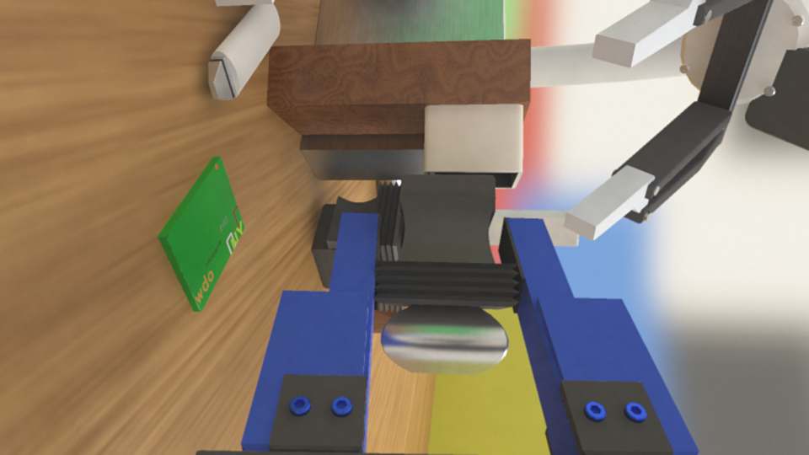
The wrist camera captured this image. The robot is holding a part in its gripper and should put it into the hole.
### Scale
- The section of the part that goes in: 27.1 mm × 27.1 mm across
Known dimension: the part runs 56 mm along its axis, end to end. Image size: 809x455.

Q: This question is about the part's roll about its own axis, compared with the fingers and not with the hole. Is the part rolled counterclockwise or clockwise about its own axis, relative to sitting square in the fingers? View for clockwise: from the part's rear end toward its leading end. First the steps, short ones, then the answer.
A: Across its leading end, its midline runs from [407, 185] to [490, 186]
Square in the fingers, that would run from [407, 183] to [489, 187]
So it's rolled about 7° counterclockwise
Answer: counterclockwise
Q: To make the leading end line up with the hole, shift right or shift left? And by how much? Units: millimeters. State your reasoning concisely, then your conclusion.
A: Leading end at [448, 185], hole at [472, 180]
Gap along the axis ≈ 4.2 mm
Pushed straight in, it lands at [448, 172]
Its miss has a component of 23.9 px left
Scale that way ≈ 3.09 px/mm
Offset = 23.9 / 3.09 = 7.7 mm
Answer: right, 7.7 mm
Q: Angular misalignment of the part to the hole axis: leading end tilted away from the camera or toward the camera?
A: away
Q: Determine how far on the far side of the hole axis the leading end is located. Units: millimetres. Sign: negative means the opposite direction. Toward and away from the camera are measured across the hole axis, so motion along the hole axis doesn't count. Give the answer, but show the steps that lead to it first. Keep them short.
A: Leading end at [448, 185], hole at [472, 180]
Gap along the axis ≈ 4.2 mm
Pushed straight in, it lands at [448, 172]
Its miss has a component of 8.1 px toward the camera
Scale that way ≈ 0.6 px/mm
Offset = 8.1 / 0.6 = 13.5 mm
Answer: -13.5
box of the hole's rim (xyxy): [428, 172, 517, 187]
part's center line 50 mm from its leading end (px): [444, 349]
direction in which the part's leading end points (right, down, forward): [0.03, -0.99, 0.16]
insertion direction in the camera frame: [0.03, -0.99, 0.10]
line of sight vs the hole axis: 79°
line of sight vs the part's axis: 76°
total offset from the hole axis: 15.6 mm
